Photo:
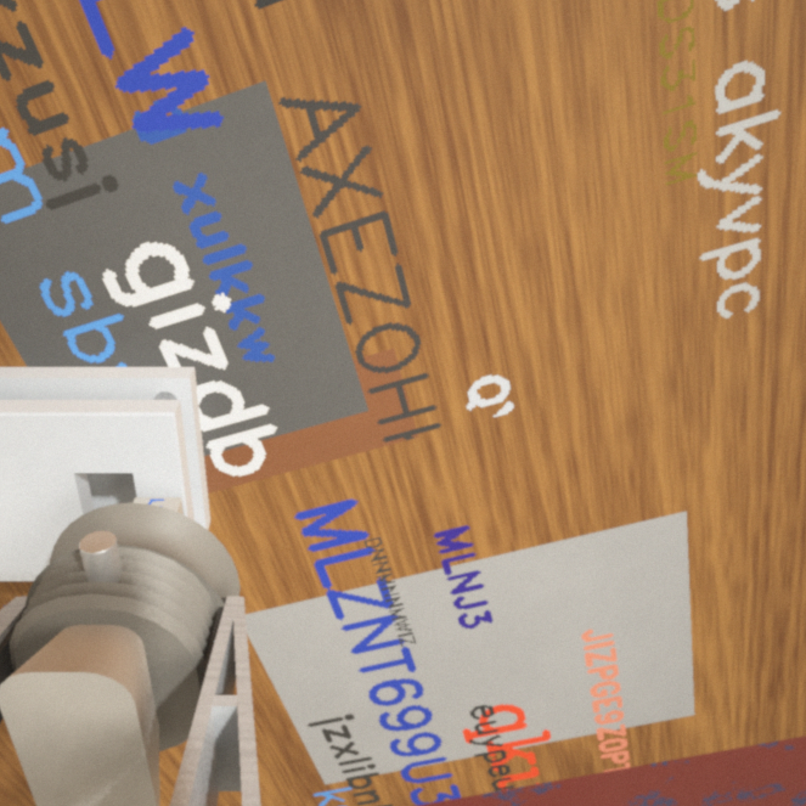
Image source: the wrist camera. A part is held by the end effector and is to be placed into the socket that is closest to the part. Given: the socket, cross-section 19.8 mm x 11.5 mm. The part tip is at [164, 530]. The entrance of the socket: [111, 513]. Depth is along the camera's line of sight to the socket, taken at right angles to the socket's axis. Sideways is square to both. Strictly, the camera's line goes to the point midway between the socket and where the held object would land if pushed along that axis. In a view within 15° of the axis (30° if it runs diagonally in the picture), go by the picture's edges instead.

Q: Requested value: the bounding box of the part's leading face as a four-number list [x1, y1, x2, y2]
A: [137, 497, 189, 561]

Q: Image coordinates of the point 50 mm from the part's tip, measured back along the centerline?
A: [84, 764]

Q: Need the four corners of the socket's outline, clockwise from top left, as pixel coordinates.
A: [73, 472], [132, 472], [146, 552], [91, 552]

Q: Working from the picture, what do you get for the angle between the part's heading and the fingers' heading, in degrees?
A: 9°

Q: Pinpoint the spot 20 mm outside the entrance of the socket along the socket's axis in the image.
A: [78, 583]

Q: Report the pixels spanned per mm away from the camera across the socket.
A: 3.9

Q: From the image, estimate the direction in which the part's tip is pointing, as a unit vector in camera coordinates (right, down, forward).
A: [0.00, -0.49, 0.87]

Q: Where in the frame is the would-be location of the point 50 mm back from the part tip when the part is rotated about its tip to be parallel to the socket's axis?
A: [84, 764]

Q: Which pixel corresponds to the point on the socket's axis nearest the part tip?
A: [110, 516]

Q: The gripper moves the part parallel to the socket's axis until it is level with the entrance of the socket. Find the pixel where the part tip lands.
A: [165, 527]

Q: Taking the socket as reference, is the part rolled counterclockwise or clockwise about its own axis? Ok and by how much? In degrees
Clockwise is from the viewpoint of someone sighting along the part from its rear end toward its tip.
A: 0°

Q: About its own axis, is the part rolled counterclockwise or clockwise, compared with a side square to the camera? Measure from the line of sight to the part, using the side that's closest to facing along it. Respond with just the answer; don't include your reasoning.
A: Counterclockwise

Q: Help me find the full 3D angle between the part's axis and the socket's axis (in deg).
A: 0°
